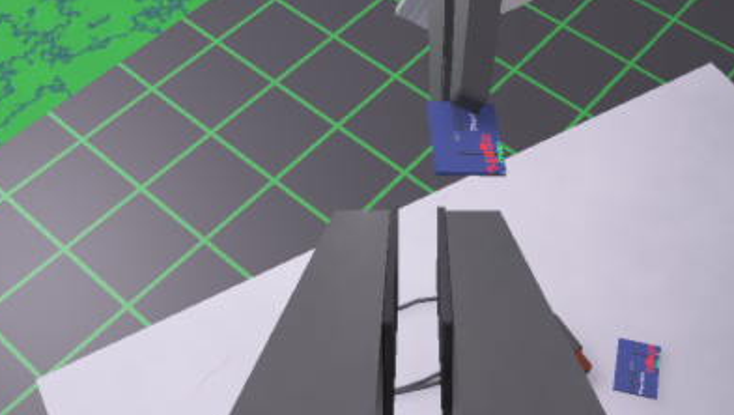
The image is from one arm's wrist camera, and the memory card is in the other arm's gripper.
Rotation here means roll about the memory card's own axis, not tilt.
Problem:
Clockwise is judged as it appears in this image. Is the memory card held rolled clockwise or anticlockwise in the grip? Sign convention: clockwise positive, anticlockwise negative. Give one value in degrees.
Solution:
-21
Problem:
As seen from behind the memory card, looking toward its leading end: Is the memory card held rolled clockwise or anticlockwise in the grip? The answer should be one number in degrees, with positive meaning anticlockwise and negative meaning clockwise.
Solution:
-21
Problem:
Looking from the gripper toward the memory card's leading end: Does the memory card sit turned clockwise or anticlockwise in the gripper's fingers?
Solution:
Clockwise
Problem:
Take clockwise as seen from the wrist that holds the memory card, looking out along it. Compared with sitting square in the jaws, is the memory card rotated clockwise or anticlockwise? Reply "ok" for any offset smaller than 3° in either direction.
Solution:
Clockwise
